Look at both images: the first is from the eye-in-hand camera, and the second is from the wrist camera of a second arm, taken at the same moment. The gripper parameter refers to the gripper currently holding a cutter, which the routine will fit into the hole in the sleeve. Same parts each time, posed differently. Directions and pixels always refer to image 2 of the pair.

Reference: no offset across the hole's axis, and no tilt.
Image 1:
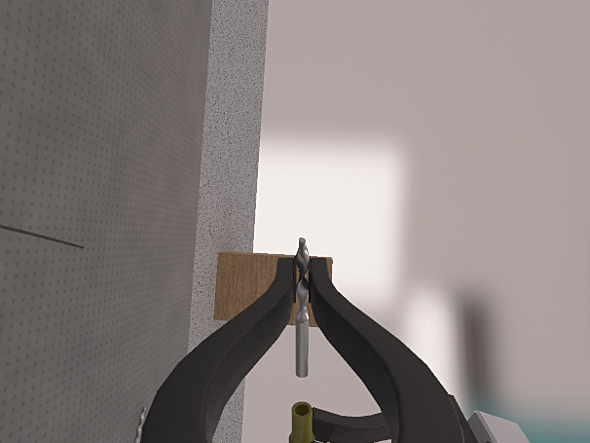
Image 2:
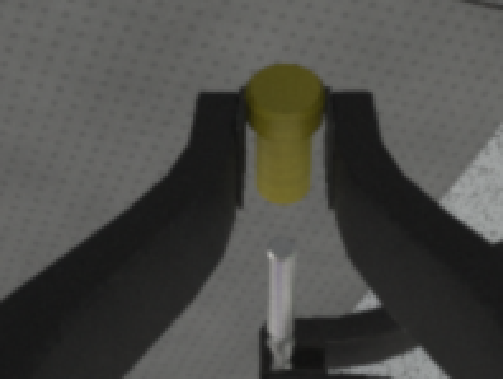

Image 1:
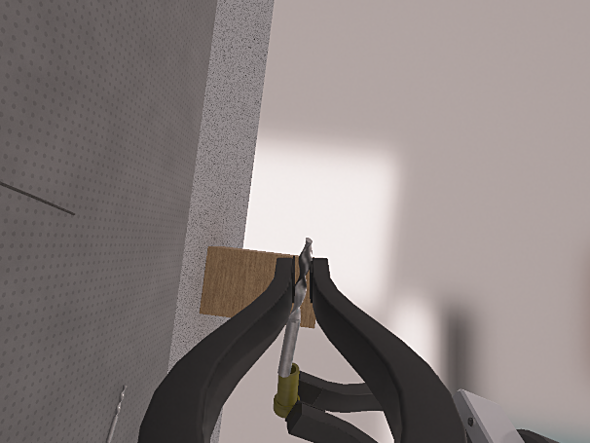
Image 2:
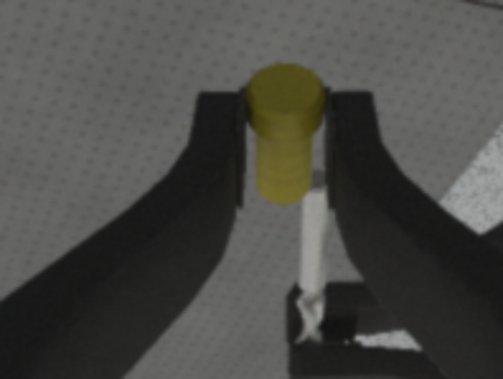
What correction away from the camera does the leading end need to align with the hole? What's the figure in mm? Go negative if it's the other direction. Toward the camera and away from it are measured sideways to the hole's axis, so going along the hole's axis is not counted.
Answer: -3
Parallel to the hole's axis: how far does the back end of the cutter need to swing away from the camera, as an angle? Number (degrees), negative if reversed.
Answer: 6
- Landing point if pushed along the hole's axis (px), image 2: (317, 170)
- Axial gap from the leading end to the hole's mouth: 2 mm

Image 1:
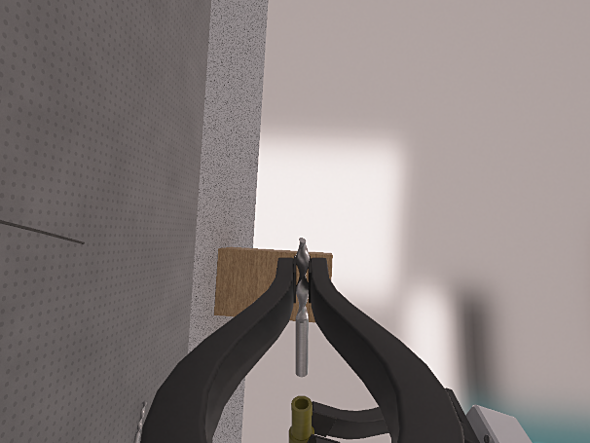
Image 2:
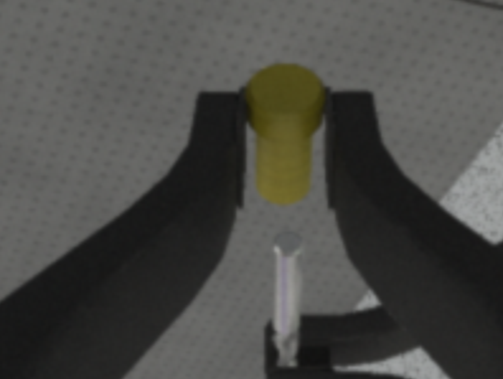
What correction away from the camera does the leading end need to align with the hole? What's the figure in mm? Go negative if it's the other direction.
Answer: 0
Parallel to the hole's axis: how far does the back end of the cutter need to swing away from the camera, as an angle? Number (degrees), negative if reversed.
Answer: 0
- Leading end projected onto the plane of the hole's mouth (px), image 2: (290, 181)
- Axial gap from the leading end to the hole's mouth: 19 mm
